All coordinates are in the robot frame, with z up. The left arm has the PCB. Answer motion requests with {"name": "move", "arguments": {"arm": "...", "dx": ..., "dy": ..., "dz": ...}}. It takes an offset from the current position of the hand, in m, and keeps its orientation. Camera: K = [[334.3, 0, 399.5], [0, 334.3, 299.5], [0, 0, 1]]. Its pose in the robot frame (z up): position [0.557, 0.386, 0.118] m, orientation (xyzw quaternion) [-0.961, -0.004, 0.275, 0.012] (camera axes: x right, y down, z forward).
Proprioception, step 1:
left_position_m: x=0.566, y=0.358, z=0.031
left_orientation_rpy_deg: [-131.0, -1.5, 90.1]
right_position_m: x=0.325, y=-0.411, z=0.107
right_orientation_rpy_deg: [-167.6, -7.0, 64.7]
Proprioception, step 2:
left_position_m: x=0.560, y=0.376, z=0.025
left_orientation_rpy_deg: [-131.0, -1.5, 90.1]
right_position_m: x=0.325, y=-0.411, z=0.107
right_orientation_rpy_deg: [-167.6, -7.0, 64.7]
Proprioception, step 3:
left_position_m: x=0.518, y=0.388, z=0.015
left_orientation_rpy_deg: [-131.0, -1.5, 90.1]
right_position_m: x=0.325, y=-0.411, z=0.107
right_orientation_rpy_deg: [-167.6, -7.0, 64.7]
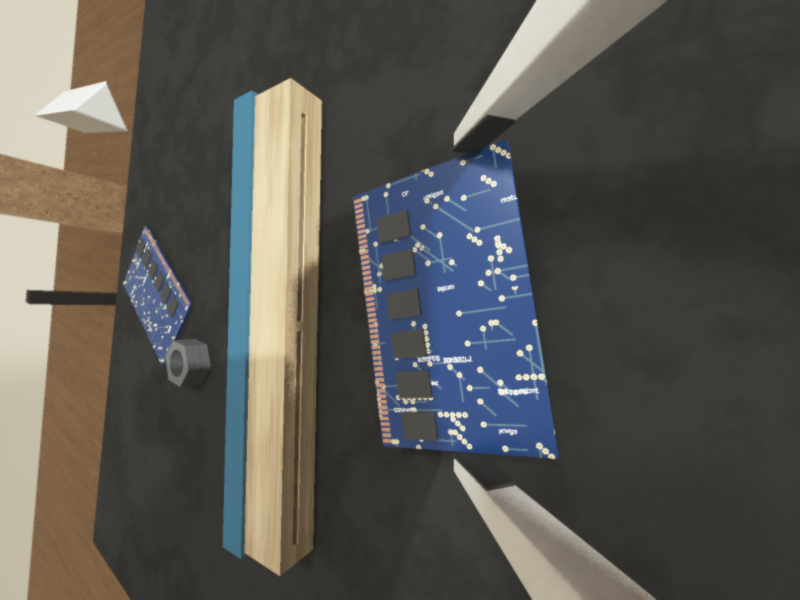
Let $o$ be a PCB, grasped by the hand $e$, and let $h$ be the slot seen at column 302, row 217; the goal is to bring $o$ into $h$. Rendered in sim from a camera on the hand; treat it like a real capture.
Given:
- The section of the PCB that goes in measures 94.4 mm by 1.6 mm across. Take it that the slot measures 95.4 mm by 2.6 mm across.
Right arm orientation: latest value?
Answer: [-167.6, -7.0, 64.7]
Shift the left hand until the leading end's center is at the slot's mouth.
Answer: {"name": "move", "arguments": {"arm": "left", "dx": -0.042, "dy": 0.045, "dz": -0.004}}
